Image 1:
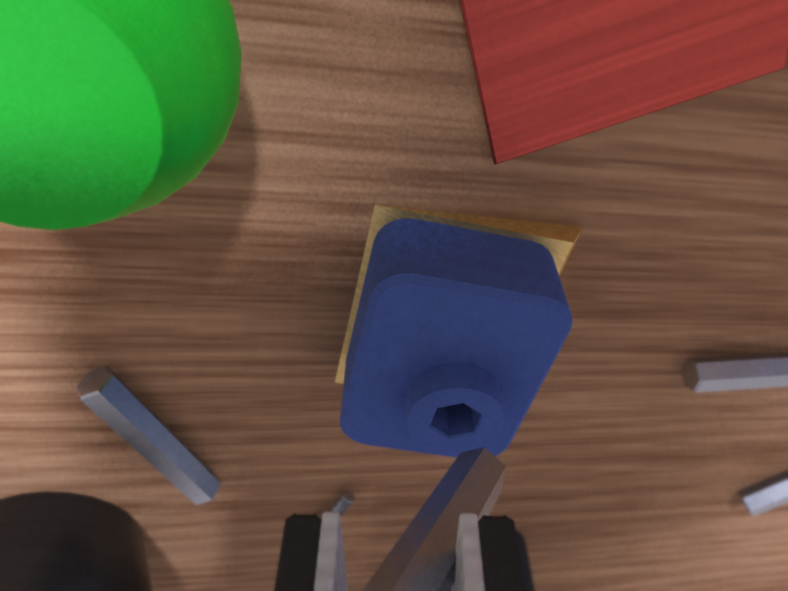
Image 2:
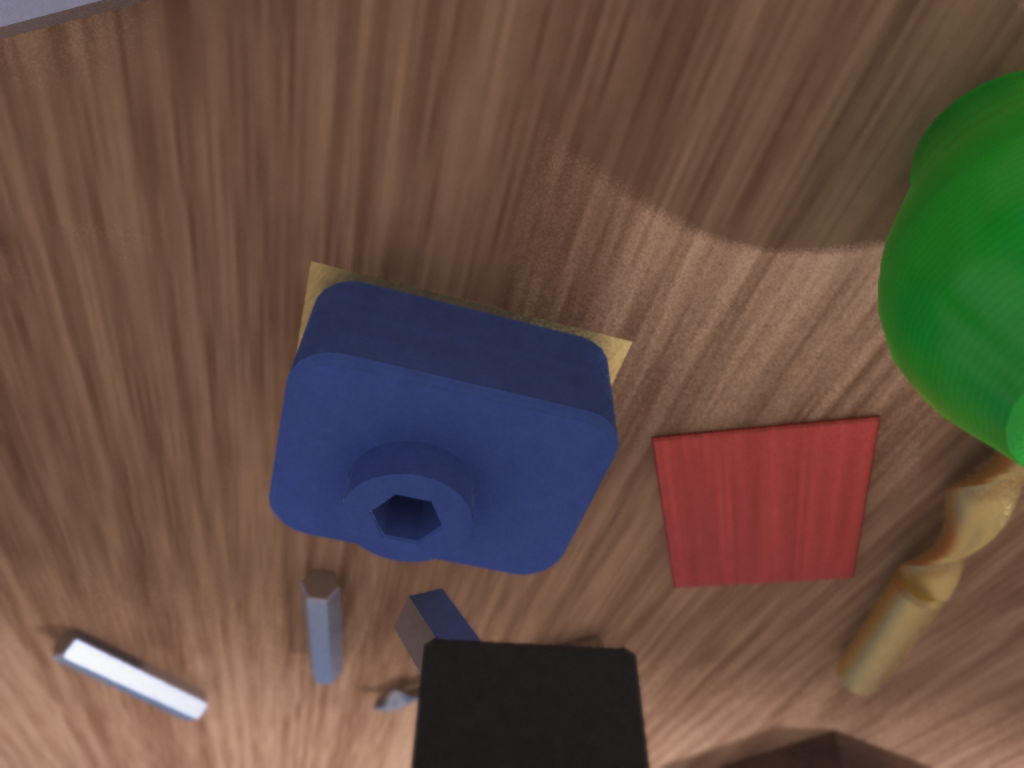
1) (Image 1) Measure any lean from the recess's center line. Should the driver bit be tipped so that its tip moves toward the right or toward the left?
Its tip should move toward the left.
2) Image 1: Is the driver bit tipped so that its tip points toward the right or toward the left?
Its tip points toward the right.
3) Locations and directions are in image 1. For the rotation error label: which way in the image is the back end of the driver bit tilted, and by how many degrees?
Left, 20°
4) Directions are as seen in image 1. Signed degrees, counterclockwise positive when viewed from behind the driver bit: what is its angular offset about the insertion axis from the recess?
+12
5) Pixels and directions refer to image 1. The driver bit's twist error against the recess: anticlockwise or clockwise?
The twist error is anticlockwise.
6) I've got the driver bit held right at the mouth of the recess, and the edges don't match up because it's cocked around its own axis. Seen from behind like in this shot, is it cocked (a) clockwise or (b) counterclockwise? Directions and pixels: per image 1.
b
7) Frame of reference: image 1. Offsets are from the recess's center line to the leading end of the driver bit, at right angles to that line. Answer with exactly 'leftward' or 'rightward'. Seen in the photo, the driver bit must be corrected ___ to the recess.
leftward
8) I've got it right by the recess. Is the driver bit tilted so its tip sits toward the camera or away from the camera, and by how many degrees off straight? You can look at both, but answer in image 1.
Tip away from the camera, 28°
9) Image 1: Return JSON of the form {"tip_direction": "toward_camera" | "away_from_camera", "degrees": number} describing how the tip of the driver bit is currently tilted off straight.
{"tip_direction": "away_from_camera", "degrees": 28}
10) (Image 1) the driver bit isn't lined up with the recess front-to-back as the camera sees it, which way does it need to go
back, away from the camera
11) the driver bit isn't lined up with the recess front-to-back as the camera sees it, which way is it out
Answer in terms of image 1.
forward, toward the camera
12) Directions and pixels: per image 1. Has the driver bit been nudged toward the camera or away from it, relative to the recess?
Toward it
